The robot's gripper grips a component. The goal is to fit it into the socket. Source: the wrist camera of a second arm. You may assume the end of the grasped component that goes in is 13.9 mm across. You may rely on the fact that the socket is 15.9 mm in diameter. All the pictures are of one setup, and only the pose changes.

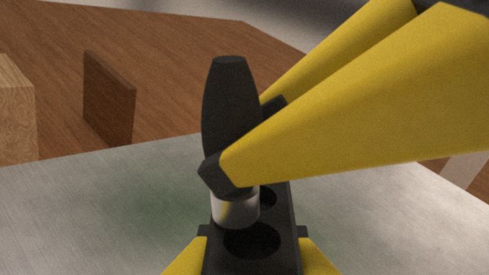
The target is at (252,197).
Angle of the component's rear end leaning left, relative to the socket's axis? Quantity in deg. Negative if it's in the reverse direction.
+1.1

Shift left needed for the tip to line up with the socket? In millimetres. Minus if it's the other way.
-5.0

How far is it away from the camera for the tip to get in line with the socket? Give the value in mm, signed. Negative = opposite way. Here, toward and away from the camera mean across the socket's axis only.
+10.5

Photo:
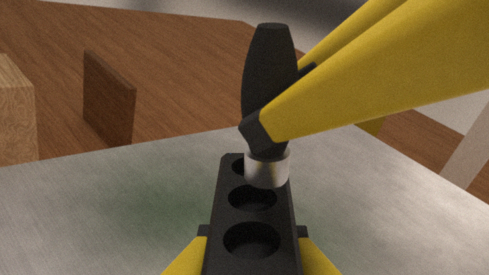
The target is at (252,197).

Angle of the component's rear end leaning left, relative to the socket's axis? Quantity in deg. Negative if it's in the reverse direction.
-0.5

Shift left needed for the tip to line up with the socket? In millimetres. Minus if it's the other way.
+4.2

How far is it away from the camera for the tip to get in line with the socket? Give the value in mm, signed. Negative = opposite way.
-1.9

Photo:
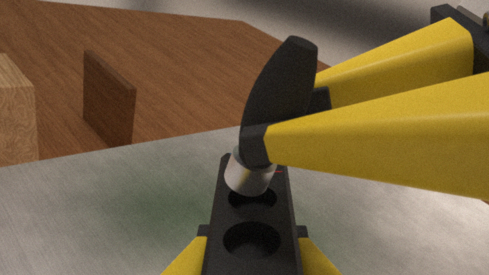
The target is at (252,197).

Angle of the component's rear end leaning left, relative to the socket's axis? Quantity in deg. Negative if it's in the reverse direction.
-18.2

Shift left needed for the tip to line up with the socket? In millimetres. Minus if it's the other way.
-2.3

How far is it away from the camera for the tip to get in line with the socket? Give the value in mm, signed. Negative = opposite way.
+0.6

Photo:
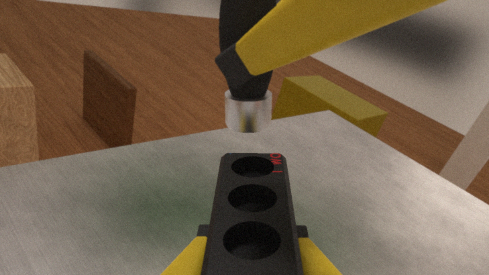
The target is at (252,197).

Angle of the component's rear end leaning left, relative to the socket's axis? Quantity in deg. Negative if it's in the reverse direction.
0.0

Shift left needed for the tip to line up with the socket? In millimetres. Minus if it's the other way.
-1.4

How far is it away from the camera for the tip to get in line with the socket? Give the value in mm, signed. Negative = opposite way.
-7.8

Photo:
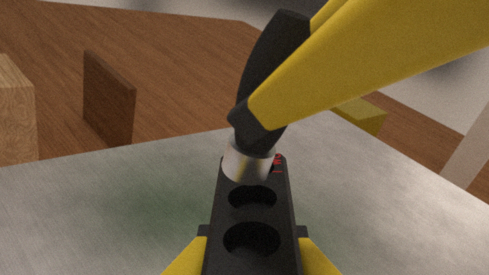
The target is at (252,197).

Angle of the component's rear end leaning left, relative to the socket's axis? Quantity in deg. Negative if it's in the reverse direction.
-15.1

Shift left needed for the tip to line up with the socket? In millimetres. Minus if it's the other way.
-2.6

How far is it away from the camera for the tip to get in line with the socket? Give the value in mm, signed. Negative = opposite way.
+3.3

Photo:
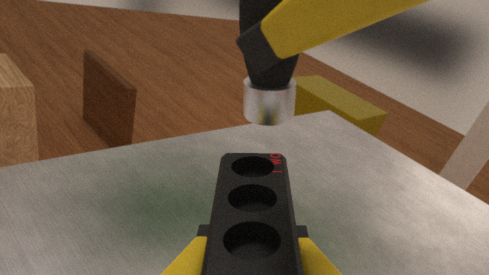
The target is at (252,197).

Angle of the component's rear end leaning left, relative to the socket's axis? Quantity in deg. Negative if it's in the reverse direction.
-0.2

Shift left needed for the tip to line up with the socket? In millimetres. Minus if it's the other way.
+4.3

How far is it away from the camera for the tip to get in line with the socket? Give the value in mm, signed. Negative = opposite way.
+0.8

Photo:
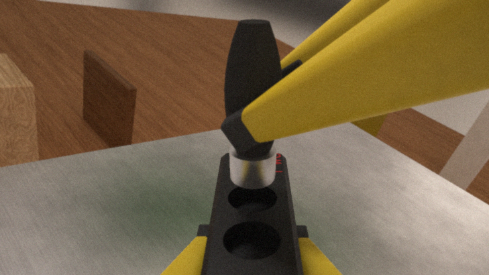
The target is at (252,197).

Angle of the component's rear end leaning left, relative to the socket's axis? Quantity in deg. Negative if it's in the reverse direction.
0.0

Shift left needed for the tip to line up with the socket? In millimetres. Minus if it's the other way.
0.0

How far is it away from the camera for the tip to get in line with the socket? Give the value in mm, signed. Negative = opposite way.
0.0
